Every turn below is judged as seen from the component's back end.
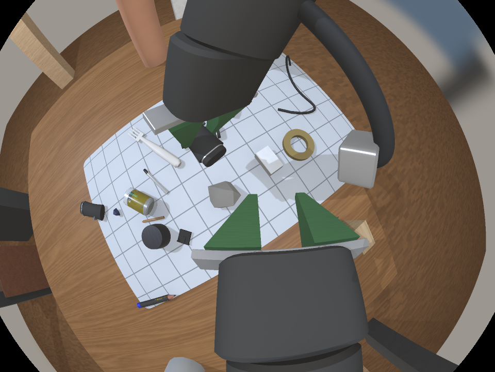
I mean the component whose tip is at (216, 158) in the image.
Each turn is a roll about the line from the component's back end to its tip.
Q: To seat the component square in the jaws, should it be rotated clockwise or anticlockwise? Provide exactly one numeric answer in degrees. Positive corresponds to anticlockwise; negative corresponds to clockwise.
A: 25
